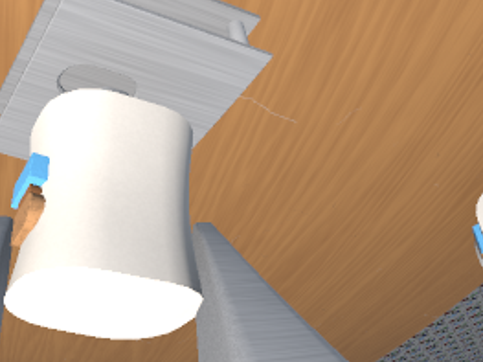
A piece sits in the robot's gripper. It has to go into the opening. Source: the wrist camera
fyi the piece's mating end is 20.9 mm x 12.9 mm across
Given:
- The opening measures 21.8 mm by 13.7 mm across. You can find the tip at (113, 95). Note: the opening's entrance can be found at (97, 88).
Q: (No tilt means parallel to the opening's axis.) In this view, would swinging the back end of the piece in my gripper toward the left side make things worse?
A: Yes
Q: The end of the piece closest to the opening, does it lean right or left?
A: It leans right.
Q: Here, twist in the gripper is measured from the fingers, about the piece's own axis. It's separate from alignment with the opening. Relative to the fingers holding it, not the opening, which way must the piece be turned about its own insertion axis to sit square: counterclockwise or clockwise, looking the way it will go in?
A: Counterclockwise
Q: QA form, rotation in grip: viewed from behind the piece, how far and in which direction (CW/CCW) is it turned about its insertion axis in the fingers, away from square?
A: 20° CW
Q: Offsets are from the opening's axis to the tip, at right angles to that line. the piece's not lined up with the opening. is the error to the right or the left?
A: to the right
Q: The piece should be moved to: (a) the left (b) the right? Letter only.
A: a
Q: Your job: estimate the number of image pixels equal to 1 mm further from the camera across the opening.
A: 2.5
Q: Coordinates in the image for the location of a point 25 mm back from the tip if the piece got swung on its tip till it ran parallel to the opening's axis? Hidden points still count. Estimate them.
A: (115, 172)
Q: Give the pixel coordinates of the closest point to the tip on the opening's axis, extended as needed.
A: (98, 97)
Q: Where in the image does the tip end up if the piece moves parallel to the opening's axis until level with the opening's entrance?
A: (112, 86)
